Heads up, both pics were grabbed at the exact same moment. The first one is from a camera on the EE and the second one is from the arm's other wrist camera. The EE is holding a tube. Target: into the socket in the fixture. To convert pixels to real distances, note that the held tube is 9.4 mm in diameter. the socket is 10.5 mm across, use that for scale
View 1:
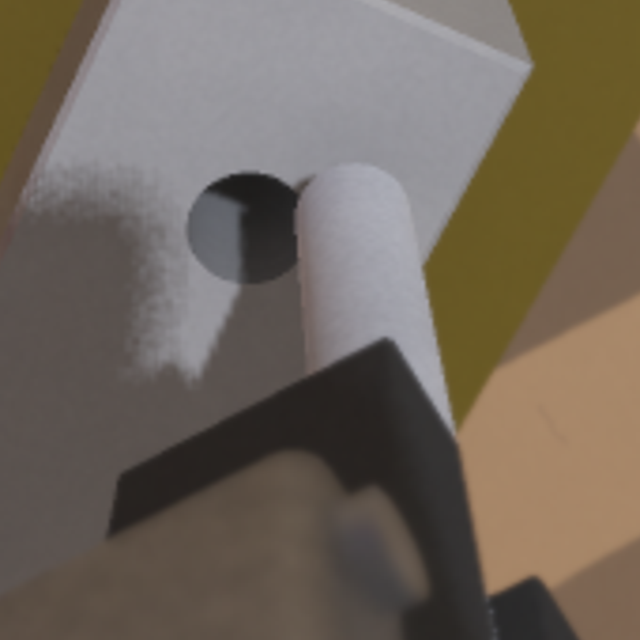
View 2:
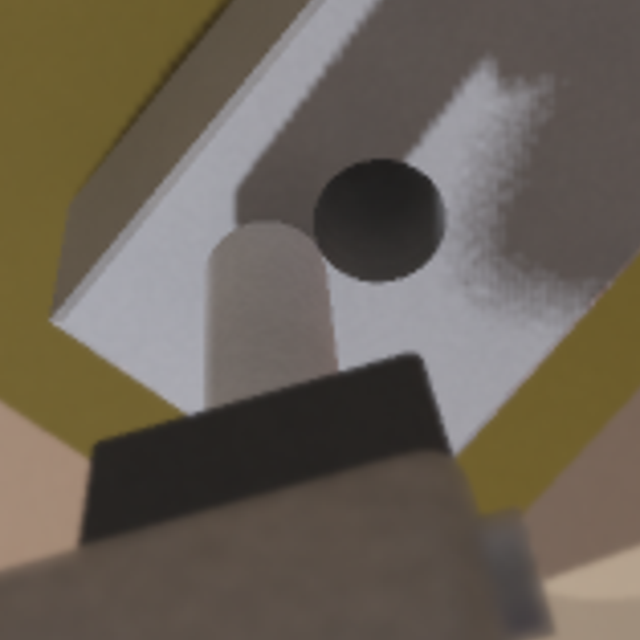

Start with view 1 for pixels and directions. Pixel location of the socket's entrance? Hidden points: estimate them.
[248, 229]
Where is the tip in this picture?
[353, 216]
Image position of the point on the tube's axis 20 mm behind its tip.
[369, 336]
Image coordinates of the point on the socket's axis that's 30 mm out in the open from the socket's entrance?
[254, 413]
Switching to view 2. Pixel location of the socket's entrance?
[379, 221]
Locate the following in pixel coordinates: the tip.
[265, 278]
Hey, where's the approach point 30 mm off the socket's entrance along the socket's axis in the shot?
[412, 395]
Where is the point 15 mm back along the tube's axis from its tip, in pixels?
[270, 365]
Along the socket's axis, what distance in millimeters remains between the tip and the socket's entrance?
6.2 mm
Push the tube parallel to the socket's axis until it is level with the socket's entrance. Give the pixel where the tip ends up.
[263, 246]
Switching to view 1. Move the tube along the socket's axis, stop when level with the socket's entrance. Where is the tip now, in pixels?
[348, 184]
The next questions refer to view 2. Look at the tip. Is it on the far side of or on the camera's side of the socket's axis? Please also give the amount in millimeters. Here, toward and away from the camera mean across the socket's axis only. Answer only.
far side, 1.0 mm
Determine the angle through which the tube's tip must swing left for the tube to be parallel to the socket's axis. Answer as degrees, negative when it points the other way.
0
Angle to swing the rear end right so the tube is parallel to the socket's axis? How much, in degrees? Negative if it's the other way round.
0
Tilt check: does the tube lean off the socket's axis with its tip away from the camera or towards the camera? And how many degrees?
0°
